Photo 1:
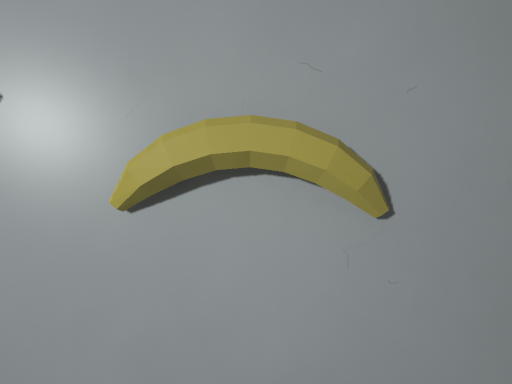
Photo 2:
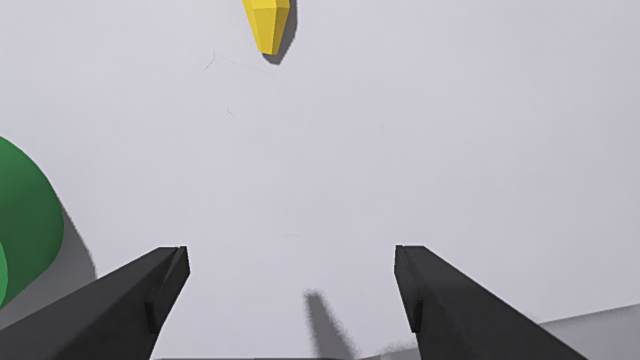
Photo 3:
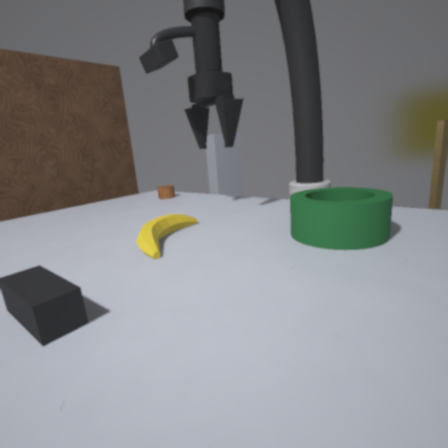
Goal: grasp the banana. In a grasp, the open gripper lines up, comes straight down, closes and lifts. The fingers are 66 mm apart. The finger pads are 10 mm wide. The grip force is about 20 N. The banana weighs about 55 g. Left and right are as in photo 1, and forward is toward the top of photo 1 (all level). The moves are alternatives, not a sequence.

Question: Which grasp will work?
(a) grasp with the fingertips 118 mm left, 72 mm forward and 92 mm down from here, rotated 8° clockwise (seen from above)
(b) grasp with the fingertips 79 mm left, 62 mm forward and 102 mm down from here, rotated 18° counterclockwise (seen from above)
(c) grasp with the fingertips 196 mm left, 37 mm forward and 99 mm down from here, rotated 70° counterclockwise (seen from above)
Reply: (b)
